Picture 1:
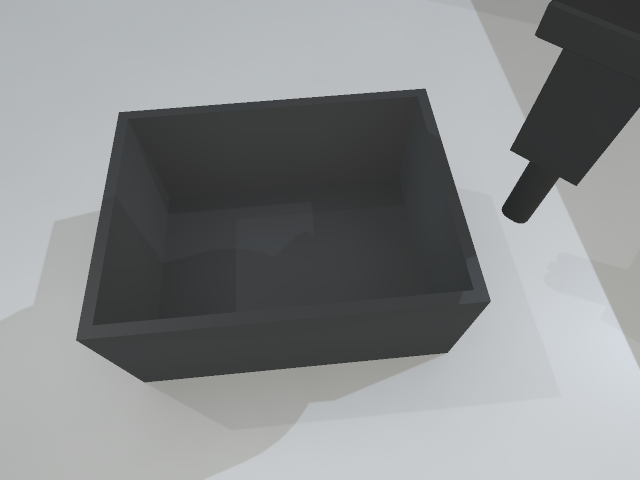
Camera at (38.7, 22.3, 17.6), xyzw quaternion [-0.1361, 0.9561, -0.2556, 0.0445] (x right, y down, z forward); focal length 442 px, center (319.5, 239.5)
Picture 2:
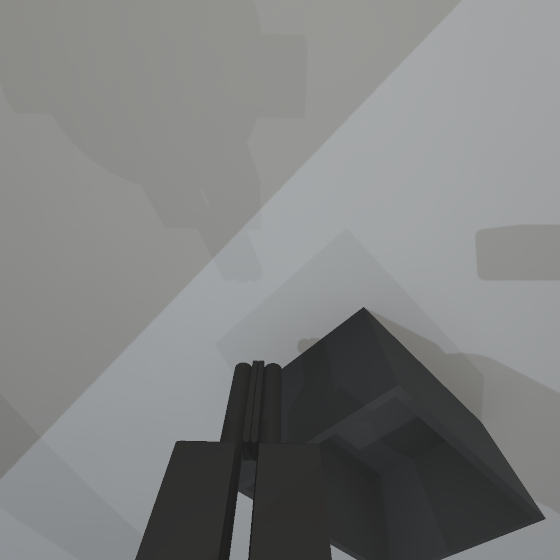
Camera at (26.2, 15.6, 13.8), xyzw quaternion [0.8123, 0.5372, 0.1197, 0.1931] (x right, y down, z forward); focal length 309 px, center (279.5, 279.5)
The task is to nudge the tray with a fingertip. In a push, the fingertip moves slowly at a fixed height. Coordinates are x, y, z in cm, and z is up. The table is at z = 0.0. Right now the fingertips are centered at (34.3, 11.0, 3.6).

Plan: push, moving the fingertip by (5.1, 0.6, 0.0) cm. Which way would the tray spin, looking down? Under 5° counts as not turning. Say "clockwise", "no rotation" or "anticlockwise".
anticlockwise

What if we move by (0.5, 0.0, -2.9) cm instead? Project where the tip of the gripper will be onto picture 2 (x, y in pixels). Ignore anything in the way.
(267, 336)
